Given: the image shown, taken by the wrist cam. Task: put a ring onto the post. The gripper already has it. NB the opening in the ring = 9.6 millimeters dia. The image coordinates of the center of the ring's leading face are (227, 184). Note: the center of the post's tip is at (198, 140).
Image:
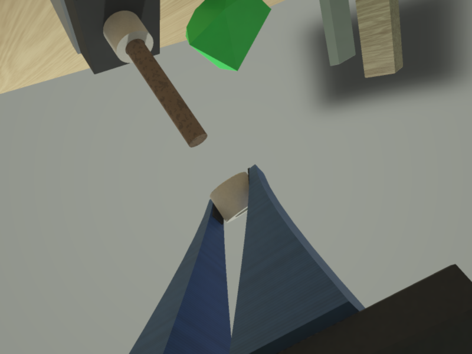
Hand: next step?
It's lined up and straight, so slide it straight on.
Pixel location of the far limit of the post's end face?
(200, 143)
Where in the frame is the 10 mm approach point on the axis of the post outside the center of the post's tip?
(211, 159)
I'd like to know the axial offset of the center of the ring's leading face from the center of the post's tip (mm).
22.3 mm
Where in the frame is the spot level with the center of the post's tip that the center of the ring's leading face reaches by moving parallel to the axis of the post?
(198, 140)
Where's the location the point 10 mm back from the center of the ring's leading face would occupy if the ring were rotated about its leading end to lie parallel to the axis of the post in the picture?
(241, 204)
